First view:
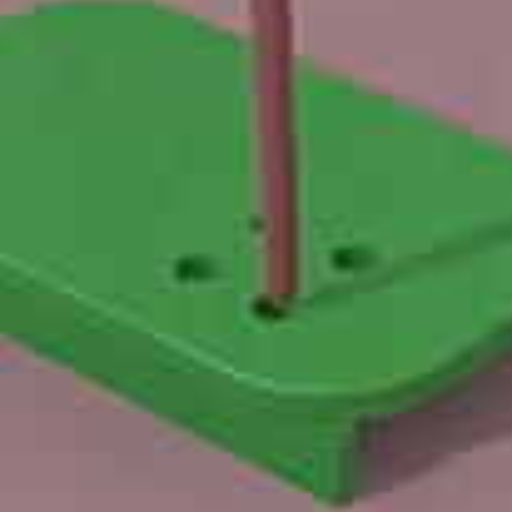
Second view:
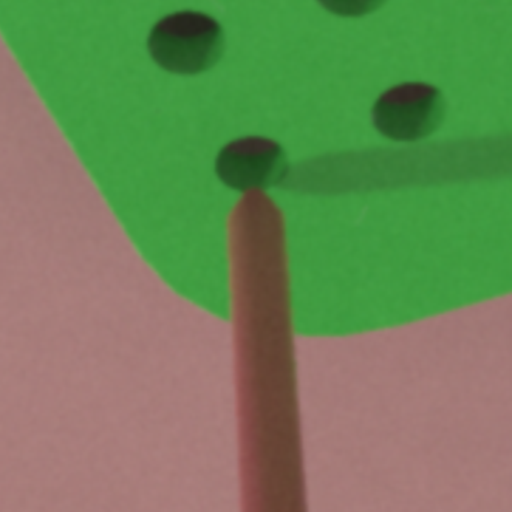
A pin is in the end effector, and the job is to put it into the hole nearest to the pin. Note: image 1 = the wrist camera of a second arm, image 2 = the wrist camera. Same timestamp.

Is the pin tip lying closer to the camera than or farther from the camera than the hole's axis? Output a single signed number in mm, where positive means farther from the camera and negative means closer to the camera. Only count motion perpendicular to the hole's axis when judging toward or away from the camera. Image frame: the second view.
2
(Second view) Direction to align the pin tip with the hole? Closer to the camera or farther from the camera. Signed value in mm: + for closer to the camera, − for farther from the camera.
2
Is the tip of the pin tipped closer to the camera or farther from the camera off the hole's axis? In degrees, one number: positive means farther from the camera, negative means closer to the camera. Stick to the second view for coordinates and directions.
0
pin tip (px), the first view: [283, 301]
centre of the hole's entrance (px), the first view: [276, 306]
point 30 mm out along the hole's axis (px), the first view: [266, 76]
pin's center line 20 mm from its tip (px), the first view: [277, 149]
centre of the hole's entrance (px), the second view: [251, 164]
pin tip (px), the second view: [254, 197]
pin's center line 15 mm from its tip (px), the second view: [263, 346]
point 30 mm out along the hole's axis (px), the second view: [271, 483]
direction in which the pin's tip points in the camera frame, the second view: [0.00, -0.73, 0.68]
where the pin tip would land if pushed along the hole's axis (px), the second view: [253, 182]
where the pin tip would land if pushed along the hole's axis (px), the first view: [284, 313]
